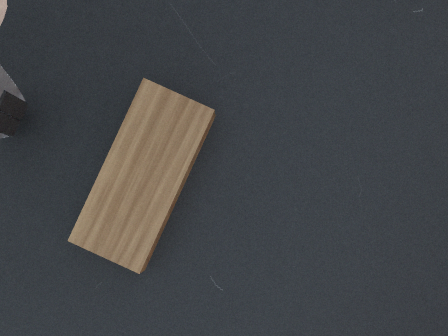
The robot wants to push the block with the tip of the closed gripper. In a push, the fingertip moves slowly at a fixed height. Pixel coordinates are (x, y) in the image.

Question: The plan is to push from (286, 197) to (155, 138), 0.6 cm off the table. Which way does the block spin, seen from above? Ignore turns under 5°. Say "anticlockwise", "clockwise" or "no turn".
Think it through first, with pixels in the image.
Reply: In the image, it goes mostly left.
The center of mass is at (144, 176).
The push's line passes above the center of mass.
Pushing left, above the center of mass, turns it counterclockwise.
Answer: anticlockwise
